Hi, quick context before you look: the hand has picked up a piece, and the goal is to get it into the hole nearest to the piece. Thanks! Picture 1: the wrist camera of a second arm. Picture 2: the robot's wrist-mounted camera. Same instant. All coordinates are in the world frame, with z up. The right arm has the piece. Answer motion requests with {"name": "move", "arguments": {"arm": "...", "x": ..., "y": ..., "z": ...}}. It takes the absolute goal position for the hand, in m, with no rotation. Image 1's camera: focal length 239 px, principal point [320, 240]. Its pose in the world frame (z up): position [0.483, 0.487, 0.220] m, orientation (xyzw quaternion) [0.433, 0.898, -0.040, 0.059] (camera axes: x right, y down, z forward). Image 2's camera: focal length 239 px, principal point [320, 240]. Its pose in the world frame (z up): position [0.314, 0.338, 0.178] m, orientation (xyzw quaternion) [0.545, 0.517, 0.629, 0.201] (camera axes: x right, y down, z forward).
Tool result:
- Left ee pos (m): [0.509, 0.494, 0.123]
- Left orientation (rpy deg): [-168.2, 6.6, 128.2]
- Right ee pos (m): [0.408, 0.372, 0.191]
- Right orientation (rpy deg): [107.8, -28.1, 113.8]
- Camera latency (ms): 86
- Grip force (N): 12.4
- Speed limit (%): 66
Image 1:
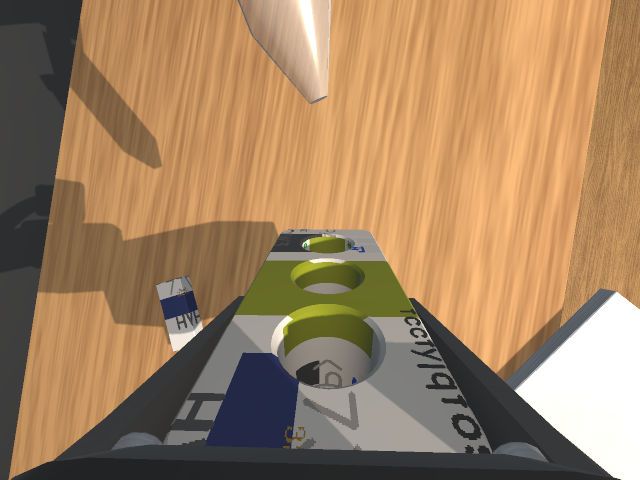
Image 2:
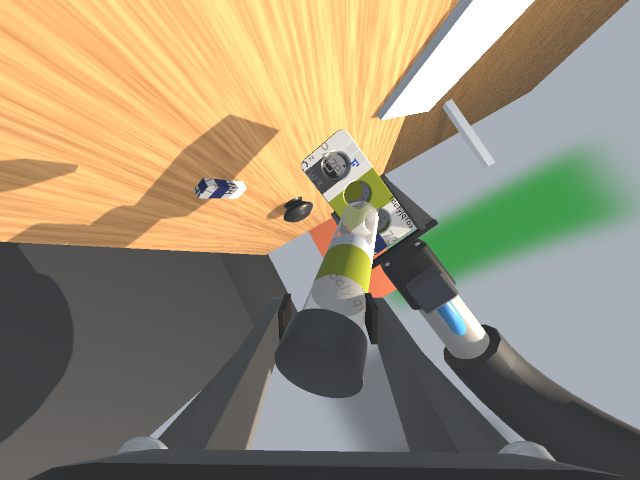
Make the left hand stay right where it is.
{"name": "move", "arguments": {"arm": "left", "x": 0.509, "y": 0.494, "z": 0.123}}
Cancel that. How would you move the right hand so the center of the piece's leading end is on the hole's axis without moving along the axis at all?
{"name": "move", "arguments": {"arm": "right", "x": 0.406, "y": 0.375, "z": 0.191}}
